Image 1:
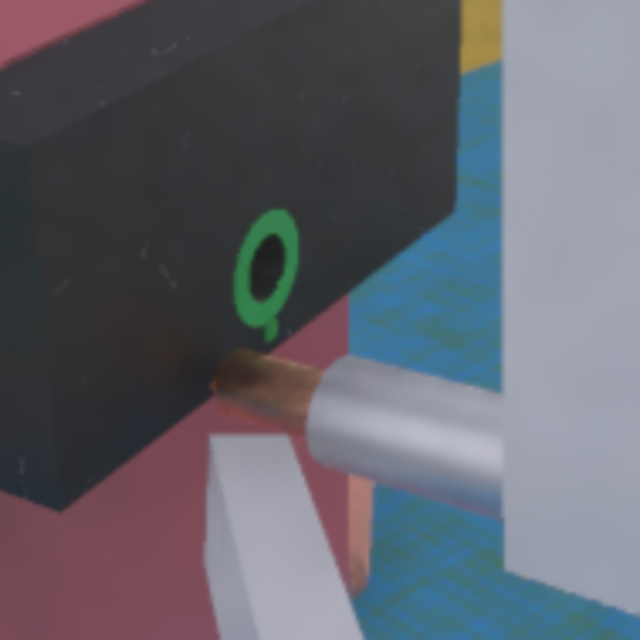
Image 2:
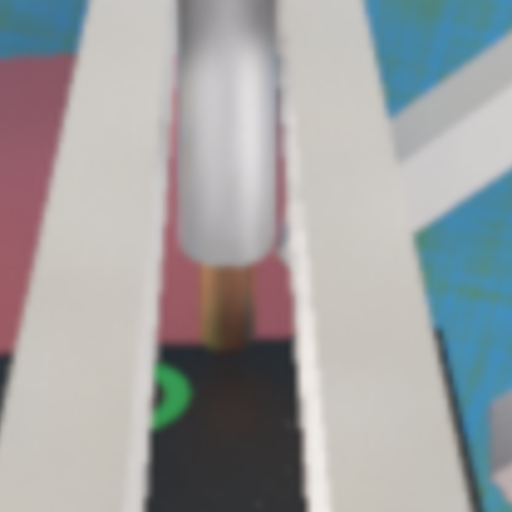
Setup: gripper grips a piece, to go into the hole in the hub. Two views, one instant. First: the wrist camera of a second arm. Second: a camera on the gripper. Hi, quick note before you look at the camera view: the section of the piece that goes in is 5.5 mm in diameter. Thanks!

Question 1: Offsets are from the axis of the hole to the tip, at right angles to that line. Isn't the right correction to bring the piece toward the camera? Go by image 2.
Yes
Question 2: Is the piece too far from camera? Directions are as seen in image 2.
Yes
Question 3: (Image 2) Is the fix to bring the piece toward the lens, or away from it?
Toward the lens, 6 mm.
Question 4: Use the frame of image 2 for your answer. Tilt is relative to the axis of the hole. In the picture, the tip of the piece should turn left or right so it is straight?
right
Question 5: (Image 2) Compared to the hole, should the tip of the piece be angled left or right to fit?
Right.
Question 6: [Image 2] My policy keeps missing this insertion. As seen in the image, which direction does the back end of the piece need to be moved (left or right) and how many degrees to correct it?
Left, 3.4 degrees
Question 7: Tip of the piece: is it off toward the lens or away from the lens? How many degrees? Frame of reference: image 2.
Away from the lens, 3.1°
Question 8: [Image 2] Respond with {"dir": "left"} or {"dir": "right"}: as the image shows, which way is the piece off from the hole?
{"dir": "right"}
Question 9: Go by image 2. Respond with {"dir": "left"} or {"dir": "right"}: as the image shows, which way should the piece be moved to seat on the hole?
{"dir": "left"}
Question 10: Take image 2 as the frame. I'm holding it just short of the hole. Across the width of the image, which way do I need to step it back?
To the left.
